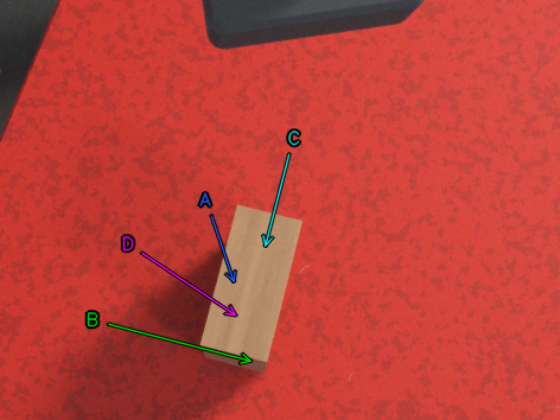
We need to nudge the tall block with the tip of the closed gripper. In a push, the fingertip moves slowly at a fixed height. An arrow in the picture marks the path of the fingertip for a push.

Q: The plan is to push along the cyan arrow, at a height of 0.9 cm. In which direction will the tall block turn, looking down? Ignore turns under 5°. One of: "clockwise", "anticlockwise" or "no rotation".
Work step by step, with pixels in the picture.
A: The push goes from (289, 153) to (265, 245).
In the picture, it goes mostly down.
The center of mass is at (251, 293). Projected to the push's height, it's at (251, 300).
The push's line passes through the center of mass.
Pushing down, through the center of mass, slides it with almost no turn.
Answer: no rotation
